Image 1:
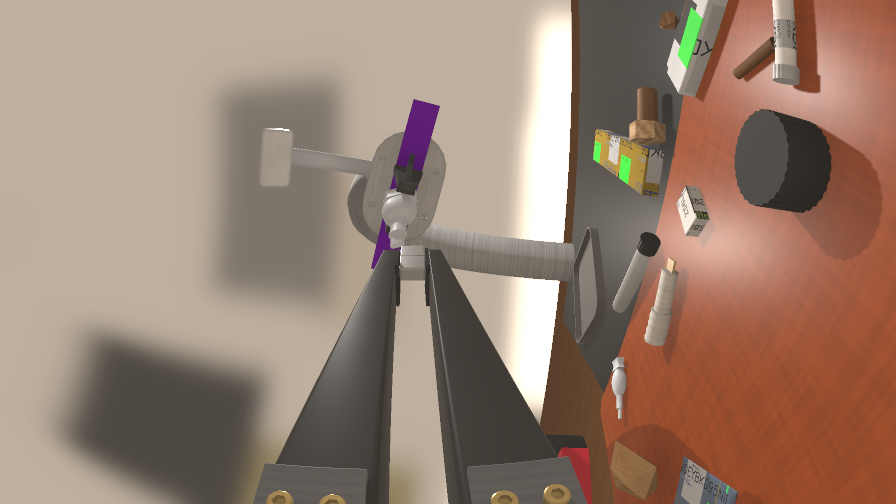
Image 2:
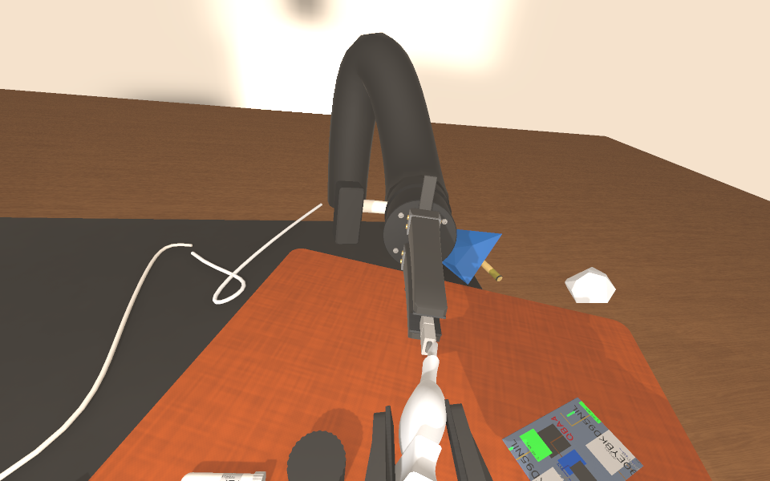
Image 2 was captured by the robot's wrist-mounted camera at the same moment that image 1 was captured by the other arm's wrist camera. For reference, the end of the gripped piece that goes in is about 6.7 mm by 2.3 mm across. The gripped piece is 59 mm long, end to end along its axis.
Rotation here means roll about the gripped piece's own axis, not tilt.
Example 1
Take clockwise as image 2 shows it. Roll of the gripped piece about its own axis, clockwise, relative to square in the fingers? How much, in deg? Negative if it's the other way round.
30
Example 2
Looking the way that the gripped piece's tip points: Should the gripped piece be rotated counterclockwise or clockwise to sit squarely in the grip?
counterclockwise
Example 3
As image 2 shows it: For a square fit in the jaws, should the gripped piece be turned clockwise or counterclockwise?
counterclockwise
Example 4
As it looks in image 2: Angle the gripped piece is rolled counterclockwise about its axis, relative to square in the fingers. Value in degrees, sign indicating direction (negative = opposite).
-30
